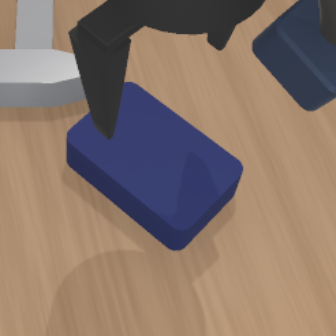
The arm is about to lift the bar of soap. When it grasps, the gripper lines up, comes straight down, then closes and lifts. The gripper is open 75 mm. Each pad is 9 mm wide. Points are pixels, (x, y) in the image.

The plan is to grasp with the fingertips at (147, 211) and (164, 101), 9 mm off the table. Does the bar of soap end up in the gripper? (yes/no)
no
